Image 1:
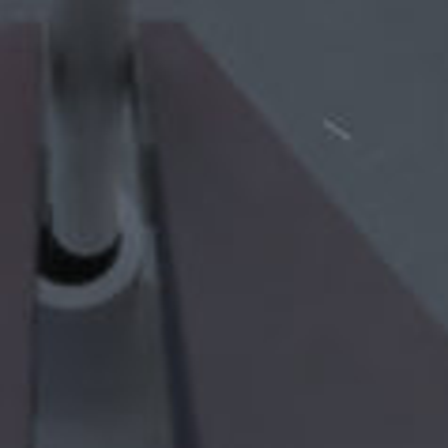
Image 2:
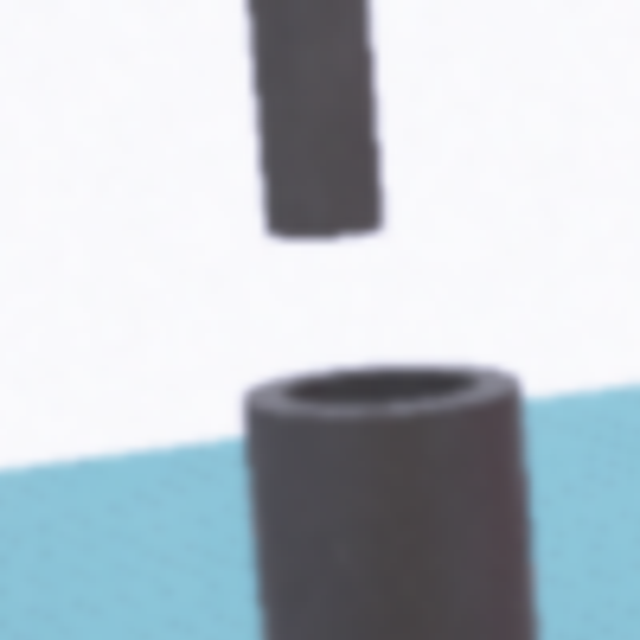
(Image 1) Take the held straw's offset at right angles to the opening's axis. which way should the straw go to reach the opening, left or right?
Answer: left
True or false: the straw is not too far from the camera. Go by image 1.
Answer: True
